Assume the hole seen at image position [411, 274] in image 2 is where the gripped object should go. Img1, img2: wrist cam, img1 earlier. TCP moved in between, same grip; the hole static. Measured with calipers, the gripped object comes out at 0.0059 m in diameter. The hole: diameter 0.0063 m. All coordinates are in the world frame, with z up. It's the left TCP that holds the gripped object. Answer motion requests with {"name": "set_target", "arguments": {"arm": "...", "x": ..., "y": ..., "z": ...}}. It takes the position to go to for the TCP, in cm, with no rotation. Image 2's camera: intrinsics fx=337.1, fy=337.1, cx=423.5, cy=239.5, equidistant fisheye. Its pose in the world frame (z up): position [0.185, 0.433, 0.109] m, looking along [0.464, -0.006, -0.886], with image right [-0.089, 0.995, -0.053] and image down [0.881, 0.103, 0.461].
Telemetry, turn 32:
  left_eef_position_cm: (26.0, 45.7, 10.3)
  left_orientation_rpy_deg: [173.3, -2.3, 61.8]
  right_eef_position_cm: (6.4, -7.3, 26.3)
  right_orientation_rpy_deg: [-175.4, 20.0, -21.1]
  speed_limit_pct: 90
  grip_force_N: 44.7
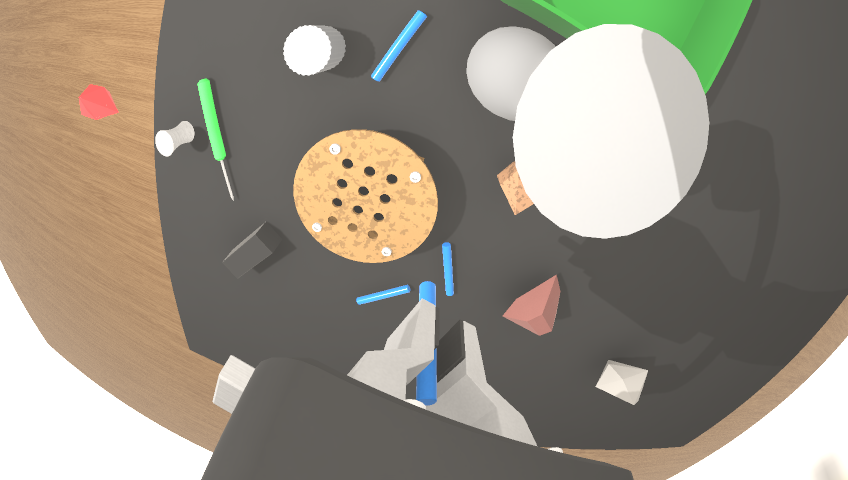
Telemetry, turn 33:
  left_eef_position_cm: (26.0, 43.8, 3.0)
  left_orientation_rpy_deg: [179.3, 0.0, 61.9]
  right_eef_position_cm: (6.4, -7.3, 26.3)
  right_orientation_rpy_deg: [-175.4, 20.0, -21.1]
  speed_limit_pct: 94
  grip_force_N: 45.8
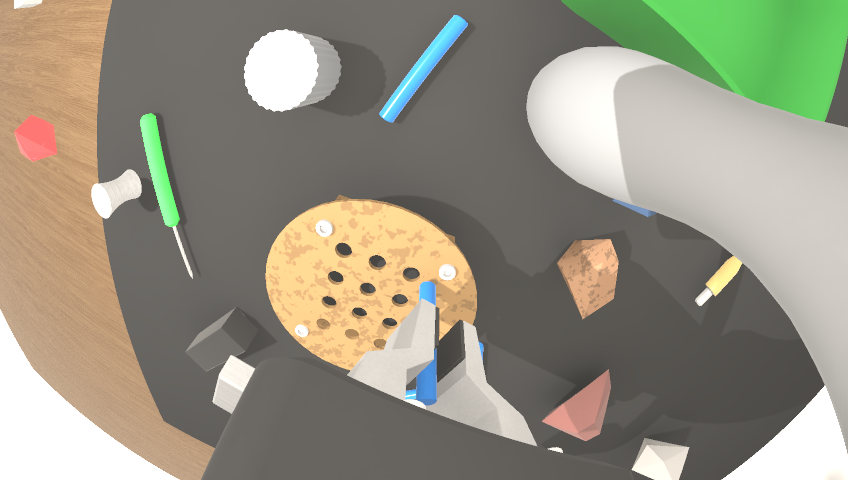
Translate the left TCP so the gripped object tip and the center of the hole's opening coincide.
{"name": "set_target", "arguments": {"arm": "left", "x": 25.7, "y": 43.2, "z": 2.8}}
